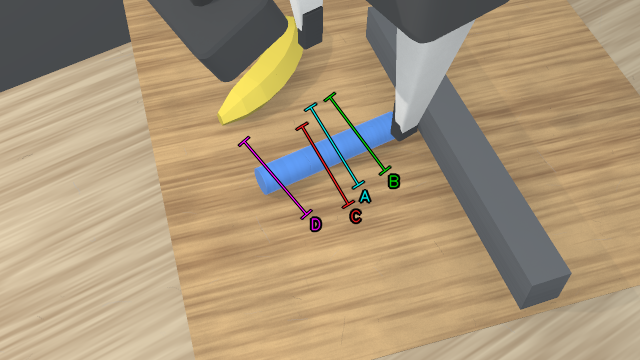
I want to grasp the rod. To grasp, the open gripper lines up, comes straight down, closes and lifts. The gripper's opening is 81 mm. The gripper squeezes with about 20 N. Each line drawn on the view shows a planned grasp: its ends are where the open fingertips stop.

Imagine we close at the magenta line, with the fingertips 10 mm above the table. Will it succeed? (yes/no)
yes
